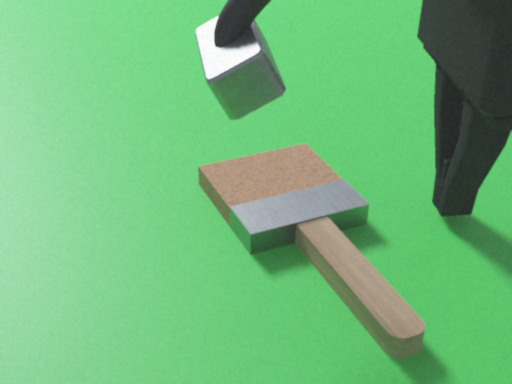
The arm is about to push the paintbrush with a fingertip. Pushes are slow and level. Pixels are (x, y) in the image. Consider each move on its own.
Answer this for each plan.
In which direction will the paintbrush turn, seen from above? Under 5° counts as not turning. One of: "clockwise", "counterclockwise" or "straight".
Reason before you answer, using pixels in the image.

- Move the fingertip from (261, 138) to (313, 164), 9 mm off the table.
Center of mass: (301, 218)
Looking along the push, its line passes 42 mm left of the center of mass.
Pushing on the left turns it clockwise.
Answer: clockwise

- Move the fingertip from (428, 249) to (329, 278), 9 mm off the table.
Center of mass: (301, 218)
Looking along the push, its line passes 51 mm left of the center of mass.
Pushing on the left turns it clockwise.
Answer: clockwise

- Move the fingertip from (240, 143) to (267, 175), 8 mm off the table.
Center of mass: (301, 218)
Looking along the push, its line passes 1 mm right of the center of mass.
That leaves almost no lever to turn it.
Answer: straight

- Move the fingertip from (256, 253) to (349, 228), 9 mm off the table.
Center of mass: (301, 218)
Looking along the push, its line passes 20 mm right of the center of mass.
Pushing on the right turns it counterclockwise.
Answer: counterclockwise

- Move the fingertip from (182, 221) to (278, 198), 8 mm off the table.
Center of mass: (301, 218)
Looking along the push, its line passes 19 mm left of the center of mass.
Pushing on the left turns it clockwise.
Answer: clockwise

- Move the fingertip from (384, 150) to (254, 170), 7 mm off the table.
Center of mass: (301, 218)
Looking along the push, its line passes 51 mm right of the center of mass.
Pushing on the right turns it counterclockwise.
Answer: counterclockwise
